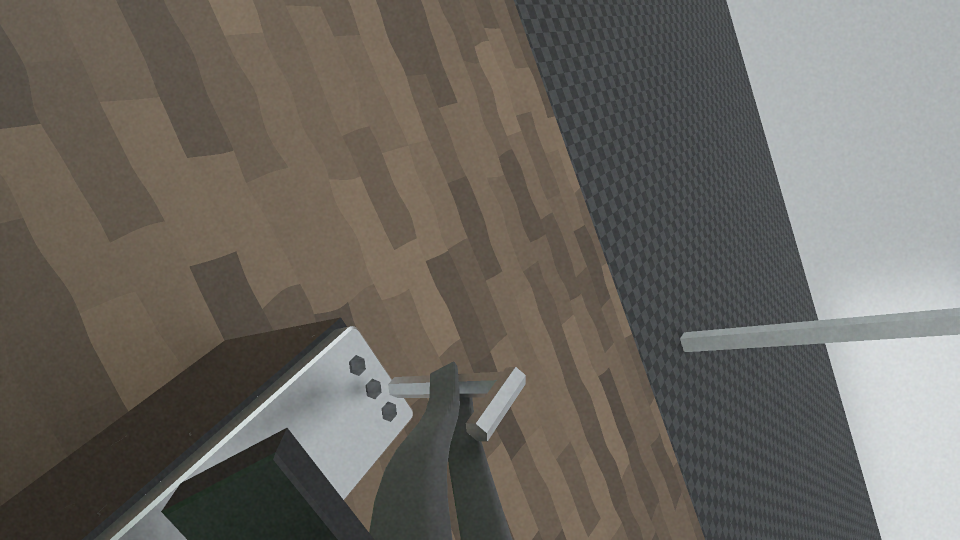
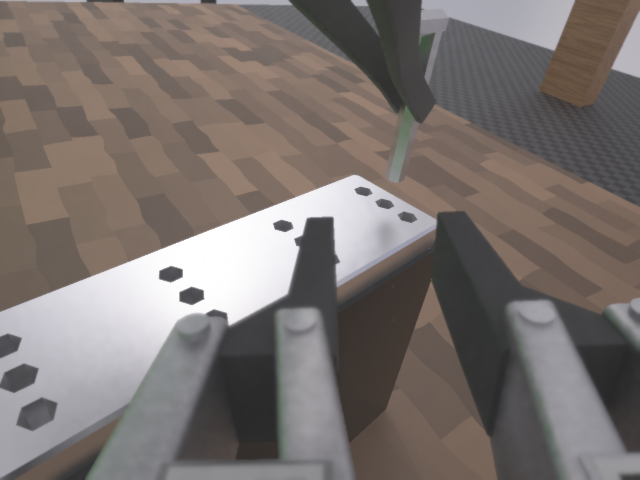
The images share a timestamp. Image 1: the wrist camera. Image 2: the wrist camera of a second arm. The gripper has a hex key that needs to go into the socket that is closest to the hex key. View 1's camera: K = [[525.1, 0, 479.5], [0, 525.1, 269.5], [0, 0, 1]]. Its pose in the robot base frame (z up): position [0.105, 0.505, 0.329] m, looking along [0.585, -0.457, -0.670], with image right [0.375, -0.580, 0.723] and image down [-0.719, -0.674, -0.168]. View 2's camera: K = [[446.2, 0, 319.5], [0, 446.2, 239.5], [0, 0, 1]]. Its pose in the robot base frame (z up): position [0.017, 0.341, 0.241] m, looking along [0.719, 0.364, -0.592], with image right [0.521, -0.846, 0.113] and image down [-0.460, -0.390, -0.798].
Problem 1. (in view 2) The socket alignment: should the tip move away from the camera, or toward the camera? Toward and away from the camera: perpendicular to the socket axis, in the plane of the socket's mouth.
Toward
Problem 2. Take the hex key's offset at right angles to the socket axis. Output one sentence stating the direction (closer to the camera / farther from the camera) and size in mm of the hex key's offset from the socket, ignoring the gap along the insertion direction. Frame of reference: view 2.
The hex key is 0.8 mm farther from the camera.
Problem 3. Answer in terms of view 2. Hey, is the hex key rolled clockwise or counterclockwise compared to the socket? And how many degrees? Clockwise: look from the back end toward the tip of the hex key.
0°
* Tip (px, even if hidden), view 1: (395, 387)
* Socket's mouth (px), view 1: (373, 388)
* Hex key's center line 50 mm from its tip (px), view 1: (484, 384)
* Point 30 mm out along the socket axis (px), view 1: (419, 387)
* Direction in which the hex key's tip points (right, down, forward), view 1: [-0.72, 0.17, 0.67]
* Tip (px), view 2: (394, 178)
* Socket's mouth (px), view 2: (384, 203)
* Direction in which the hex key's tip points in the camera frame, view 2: [-0.11, 0.80, 0.59]
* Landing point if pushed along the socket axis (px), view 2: (388, 203)
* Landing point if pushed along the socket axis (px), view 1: (376, 388)
